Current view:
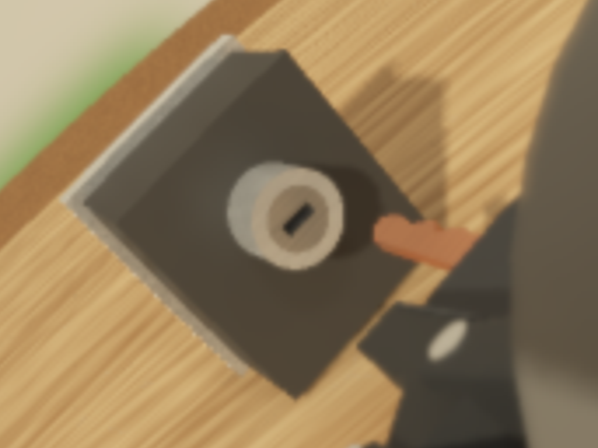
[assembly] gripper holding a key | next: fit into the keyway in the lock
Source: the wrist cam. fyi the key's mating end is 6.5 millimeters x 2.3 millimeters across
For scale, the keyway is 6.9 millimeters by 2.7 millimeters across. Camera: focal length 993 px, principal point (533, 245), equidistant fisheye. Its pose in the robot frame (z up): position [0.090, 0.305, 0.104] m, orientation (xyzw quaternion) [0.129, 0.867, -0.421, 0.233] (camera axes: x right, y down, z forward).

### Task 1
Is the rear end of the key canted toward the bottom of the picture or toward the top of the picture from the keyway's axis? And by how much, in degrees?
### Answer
0°
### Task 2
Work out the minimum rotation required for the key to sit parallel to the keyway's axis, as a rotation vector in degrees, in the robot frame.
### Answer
[0, 0, 0]
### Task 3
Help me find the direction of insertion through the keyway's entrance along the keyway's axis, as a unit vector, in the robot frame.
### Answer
[0.68, -0.73, 0.00]
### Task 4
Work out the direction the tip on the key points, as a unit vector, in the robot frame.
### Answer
[0.68, -0.73, 0.00]
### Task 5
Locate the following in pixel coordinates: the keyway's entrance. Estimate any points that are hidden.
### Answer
(298, 219)
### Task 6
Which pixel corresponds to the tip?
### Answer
(382, 226)
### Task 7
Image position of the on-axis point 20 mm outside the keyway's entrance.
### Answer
(347, 236)
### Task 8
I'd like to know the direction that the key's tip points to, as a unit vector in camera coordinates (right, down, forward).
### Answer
[-0.61, -0.16, 0.78]
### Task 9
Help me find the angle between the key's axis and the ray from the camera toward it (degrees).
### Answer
30°
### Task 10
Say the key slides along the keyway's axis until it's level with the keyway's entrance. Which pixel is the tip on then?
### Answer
(311, 205)
